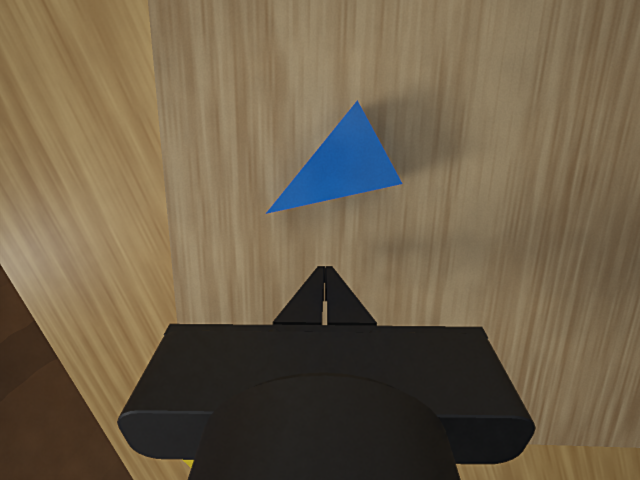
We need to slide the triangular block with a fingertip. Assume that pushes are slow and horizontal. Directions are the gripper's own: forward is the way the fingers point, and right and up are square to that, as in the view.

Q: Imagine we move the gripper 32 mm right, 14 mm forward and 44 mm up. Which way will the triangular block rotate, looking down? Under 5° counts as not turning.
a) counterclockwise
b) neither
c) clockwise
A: a
